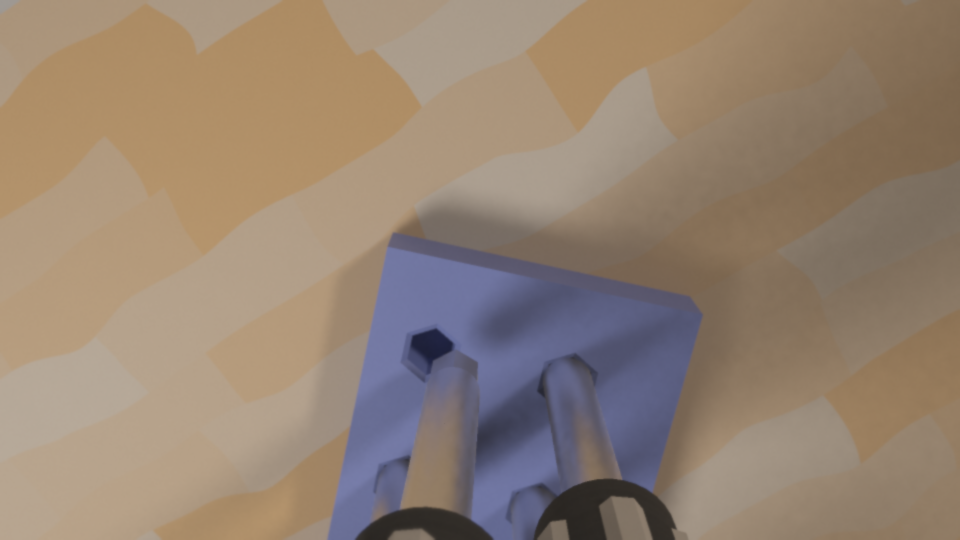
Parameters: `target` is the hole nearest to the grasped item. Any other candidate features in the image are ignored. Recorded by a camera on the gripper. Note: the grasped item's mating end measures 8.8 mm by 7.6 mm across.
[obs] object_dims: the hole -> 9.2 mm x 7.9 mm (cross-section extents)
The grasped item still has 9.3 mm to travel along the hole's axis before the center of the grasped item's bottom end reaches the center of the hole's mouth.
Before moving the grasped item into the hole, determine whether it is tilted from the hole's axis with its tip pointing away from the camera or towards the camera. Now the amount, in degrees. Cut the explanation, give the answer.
Away, 1 deg

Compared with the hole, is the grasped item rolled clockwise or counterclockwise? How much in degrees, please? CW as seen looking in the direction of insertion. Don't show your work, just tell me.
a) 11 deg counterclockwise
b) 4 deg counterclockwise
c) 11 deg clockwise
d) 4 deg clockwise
a

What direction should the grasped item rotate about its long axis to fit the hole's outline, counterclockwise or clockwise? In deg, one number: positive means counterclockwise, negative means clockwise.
-11
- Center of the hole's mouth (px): [431, 353]
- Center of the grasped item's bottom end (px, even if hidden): [455, 372]
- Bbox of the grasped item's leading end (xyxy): [436, 352, 475, 392]
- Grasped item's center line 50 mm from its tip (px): [437, 503]
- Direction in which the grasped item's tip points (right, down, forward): [0.02, -0.23, 0.97]
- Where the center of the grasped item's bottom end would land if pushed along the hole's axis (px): [456, 355]
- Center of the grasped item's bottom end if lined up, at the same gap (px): [428, 370]
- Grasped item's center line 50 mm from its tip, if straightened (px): [446, 508]
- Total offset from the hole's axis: 4.6 mm
